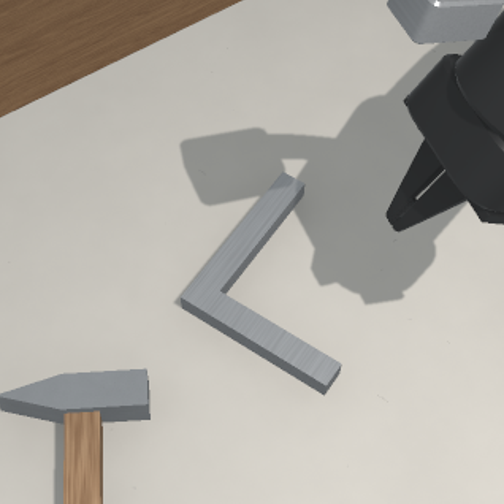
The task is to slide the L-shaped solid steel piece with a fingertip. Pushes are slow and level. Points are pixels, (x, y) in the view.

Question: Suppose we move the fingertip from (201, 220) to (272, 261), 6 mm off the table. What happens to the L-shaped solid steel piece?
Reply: It slides, and turns clockwise by about 25° (seen from above).
